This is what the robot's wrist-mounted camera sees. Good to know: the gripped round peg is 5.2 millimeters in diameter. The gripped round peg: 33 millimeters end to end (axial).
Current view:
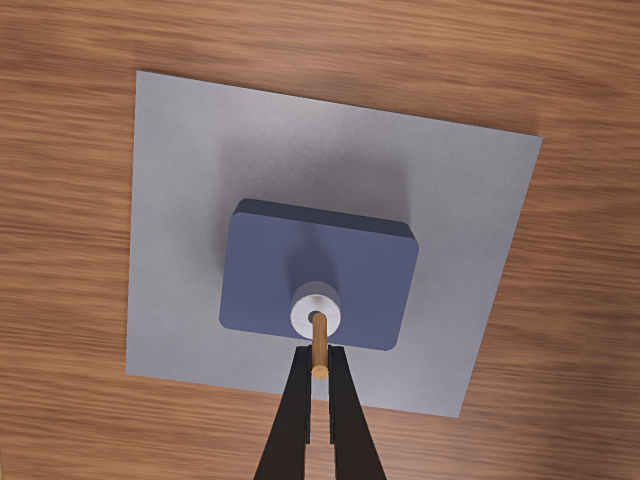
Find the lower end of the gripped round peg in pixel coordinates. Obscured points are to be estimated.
(319, 318)

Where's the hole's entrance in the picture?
(315, 317)

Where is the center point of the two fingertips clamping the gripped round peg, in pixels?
(319, 353)

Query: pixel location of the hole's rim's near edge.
(315, 311)

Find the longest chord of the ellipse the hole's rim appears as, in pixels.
15 px

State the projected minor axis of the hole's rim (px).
14 px

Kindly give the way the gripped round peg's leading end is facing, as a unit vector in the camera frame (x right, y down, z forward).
[0.00, -0.35, 0.94]

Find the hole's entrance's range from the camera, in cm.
19.8 cm

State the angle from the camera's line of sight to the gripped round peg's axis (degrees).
29.0°

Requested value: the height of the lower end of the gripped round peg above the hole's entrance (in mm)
5 mm

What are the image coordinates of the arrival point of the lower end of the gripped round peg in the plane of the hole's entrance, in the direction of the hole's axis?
(319, 312)

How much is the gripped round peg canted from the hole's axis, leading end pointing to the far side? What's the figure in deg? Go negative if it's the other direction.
-0.5

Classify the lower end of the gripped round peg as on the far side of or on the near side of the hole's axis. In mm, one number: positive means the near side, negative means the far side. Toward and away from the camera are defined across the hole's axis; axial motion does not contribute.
+2

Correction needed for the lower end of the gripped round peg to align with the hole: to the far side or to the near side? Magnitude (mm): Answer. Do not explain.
far side, 2 mm
